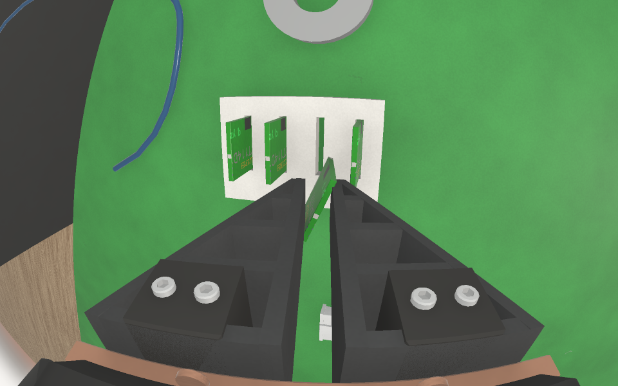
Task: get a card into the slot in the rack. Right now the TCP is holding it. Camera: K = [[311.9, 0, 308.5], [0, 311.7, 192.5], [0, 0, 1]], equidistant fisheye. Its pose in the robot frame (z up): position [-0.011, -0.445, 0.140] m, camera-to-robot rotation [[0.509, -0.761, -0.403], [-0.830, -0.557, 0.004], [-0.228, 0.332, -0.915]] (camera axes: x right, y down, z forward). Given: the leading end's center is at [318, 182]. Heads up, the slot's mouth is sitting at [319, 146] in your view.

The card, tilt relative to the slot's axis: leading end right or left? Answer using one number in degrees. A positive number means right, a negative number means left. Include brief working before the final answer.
Leading end at [318, 182]
30 mm back along its center line: [317, 210]
If it were straight, that would be at [300, 209]
The difference has a component of 16.9 px right
At about 2.92 px/mm, that's 16.9 / 2.92 = 5.8 mm
Its tail end leans asin(5.8 / 30) = 11° that way, so its leading end points left
So: -11

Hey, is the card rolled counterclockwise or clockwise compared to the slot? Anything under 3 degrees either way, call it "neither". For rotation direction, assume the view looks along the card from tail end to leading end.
Clockwise

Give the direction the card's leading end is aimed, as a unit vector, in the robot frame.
[-0.10, 0.16, -0.98]

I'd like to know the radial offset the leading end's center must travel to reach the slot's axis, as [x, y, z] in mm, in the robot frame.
[12.2, 8.0, 0.0]

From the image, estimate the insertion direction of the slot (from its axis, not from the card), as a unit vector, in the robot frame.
[0.00, 0.00, -1.00]

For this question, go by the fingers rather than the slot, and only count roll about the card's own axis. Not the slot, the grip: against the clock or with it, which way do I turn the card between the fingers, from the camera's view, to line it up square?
against

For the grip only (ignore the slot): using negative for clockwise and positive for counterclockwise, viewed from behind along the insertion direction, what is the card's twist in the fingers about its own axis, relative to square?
-23°

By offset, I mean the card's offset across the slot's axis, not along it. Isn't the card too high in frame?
No

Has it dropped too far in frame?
Yes

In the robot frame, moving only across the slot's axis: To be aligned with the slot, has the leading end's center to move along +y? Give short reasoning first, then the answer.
Move right ≈ -0.4 mm, along [0.52, -0.85, 0.00]
Move toward the bottom of the picture ≈ -14.5 mm, along [-0.85, -0.52, 0.00]
y: -0.4 × -0.85 + -14.5 × -0.52 = 7.9 mm
So: Yes

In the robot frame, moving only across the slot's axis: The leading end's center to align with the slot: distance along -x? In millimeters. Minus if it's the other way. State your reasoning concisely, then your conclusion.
Move right ≈ -0.4 mm, along [0.52, -0.85, 0.00]
Move toward the bottom of the picture ≈ -14.5 mm, along [-0.85, -0.52, 0.00]
x: -0.4 × 0.52 + -14.5 × -0.85 = 12.1 mm
So: -12.1

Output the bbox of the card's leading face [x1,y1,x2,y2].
[304, 156, 332, 207]

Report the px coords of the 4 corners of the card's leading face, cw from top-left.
[328, 156], [332, 158], [309, 207], [304, 205]

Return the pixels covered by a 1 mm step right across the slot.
2.3

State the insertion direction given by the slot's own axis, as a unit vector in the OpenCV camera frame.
[0.23, -0.33, 0.92]

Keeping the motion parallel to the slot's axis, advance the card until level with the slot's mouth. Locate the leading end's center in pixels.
[320, 179]

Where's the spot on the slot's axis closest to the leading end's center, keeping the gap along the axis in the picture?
[317, 148]
